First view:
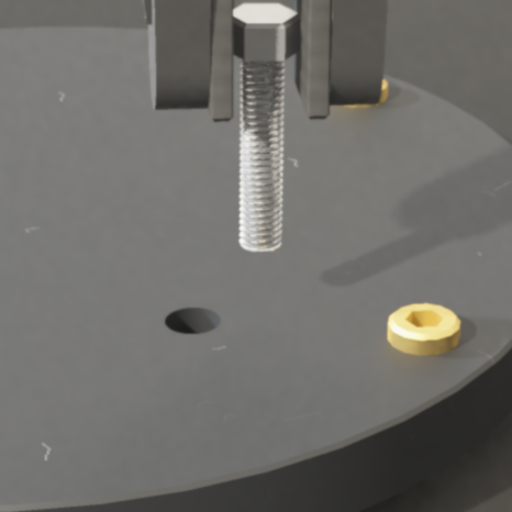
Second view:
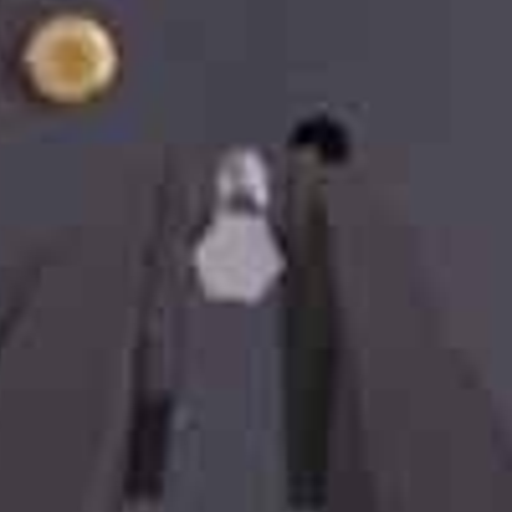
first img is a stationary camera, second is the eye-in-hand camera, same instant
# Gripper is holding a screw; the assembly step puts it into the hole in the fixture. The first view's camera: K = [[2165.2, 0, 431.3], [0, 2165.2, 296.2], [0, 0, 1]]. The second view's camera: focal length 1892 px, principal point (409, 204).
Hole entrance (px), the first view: (192, 320)
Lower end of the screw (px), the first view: (260, 244)
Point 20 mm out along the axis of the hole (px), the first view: (187, 127)
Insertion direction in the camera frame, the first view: [-0.03, 0.89, 0.46]
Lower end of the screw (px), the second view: (240, 173)
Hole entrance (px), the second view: (319, 146)
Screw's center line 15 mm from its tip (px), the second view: (238, 227)
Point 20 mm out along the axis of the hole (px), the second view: (332, 205)
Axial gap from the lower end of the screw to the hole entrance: 7.2 mm
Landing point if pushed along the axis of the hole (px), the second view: (239, 153)
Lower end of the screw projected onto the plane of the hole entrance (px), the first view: (261, 311)
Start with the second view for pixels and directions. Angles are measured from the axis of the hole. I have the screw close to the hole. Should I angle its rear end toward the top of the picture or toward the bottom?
Top
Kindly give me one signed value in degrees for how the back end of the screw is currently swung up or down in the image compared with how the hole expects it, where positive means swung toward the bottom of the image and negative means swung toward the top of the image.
+1.7°
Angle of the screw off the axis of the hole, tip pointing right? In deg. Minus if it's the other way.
1.4
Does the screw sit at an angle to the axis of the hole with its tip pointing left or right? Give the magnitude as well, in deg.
1.4° right
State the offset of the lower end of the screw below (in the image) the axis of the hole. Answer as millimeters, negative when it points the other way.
0.5
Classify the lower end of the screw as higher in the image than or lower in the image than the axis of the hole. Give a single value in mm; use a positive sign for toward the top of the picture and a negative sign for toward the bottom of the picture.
-0.5
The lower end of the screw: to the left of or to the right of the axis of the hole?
Left
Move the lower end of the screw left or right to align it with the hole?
Right
